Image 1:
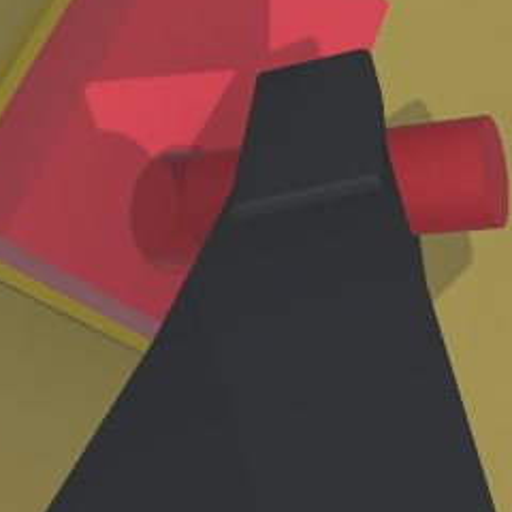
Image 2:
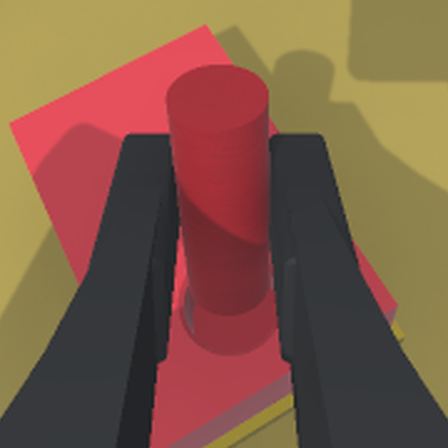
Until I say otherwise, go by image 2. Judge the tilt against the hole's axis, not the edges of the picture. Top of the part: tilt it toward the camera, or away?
Toward
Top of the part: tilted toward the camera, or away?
Away
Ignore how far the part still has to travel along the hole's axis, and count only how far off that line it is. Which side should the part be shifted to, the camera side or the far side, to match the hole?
The camera side, 2.3 mm.
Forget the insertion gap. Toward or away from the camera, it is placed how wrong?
Too far away from the camera
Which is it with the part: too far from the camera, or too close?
Too far from the camera, 2.3 mm.
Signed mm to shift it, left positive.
0.9 mm
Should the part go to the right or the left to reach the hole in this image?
The left
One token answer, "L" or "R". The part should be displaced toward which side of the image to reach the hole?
L
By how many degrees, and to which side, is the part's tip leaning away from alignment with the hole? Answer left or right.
9.4 degrees, left
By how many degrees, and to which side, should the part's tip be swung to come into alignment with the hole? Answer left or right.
9.4 degrees, right
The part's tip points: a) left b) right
a
